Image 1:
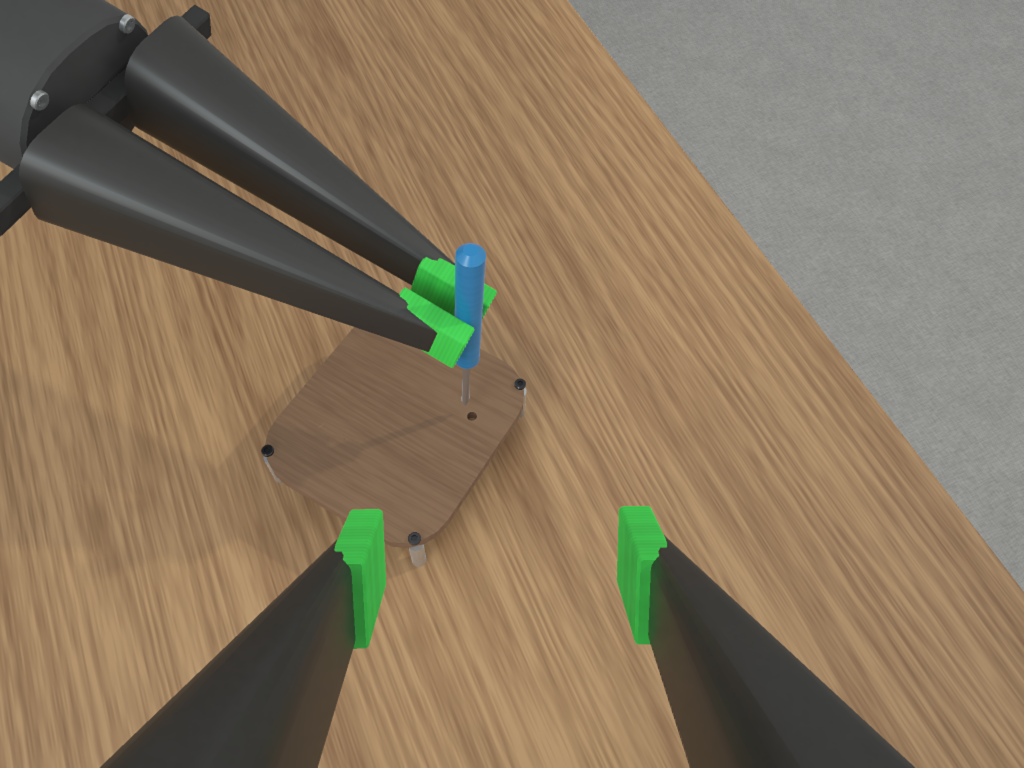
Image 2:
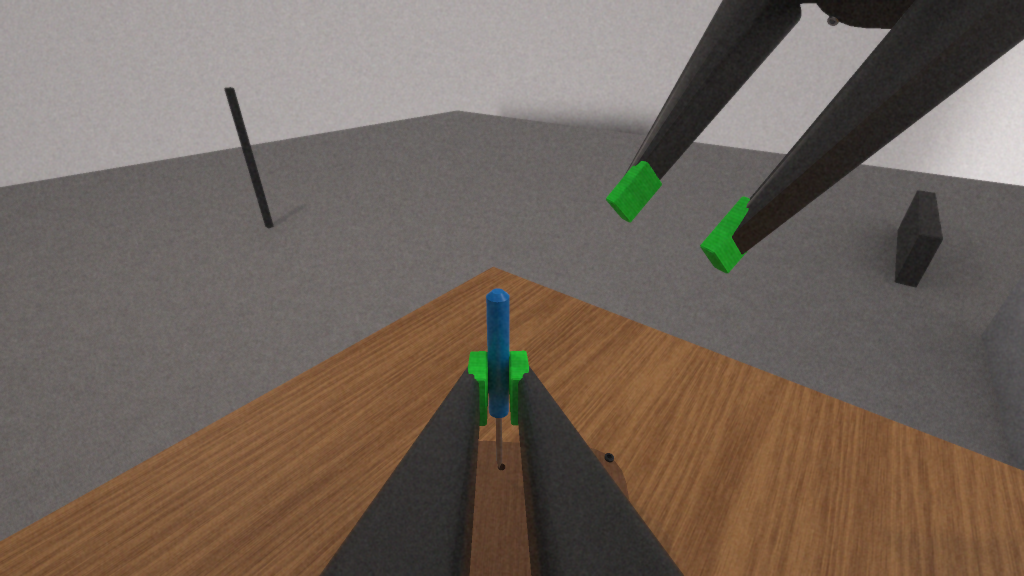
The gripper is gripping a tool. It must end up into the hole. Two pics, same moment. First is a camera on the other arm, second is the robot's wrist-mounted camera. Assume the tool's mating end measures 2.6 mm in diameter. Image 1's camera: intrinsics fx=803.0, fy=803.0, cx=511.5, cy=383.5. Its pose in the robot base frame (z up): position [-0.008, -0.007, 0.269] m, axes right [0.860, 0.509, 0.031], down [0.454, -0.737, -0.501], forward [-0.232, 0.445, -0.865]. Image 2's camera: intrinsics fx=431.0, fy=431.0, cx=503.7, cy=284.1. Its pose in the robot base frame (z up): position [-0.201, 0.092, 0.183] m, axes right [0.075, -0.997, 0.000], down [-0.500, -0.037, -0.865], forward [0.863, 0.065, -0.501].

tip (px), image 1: (465, 405)
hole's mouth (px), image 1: (471, 416)
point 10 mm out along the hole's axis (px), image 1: (471, 402)
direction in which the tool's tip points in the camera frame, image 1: [-0.07, 0.48, 0.87]
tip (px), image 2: (499, 467)
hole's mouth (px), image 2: (501, 467)
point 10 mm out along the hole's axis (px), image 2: (501, 451)
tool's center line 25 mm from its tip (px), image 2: (498, 423)
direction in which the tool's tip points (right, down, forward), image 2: [0.00, 0.88, 0.47]
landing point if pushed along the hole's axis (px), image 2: (499, 473)
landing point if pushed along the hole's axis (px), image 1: (465, 410)

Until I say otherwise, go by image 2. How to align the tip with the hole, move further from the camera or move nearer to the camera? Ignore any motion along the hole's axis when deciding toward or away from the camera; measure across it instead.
further

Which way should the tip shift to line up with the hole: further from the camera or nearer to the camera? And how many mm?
further, 3.0 mm

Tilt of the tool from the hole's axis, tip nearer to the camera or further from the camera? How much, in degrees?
nearer, 2 deg

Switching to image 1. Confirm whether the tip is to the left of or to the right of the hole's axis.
left

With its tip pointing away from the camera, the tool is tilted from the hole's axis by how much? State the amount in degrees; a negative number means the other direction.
1

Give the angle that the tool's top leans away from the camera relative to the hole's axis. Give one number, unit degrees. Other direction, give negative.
-1
